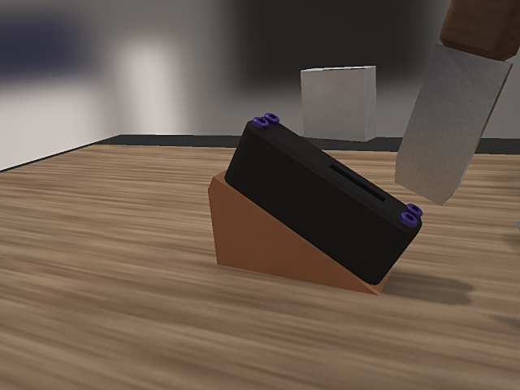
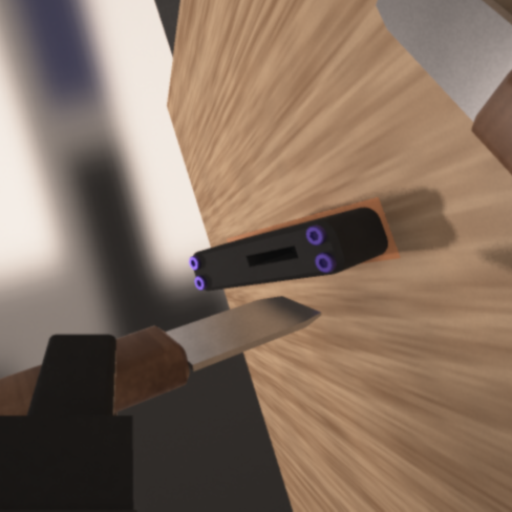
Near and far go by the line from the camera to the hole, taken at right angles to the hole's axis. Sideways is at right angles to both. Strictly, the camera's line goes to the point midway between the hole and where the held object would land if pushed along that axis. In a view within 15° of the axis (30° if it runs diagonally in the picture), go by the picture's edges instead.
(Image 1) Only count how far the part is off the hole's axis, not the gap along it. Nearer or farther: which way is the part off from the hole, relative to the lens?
Nearer

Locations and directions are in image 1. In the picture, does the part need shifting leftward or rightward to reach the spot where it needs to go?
It needs shifting leftward.

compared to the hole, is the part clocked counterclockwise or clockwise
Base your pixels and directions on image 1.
clockwise

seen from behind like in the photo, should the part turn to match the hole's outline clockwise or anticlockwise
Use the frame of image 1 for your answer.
anticlockwise

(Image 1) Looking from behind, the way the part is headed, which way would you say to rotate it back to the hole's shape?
Counterclockwise.

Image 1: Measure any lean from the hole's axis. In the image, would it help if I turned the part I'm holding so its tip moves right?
No

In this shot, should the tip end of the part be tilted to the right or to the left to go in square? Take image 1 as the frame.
It should be tilted to the left.

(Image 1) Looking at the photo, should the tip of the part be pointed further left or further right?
It should be pointed further left.

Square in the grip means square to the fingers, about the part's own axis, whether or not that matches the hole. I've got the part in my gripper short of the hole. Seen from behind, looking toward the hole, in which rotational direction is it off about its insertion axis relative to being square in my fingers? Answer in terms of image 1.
Counter-clockwise
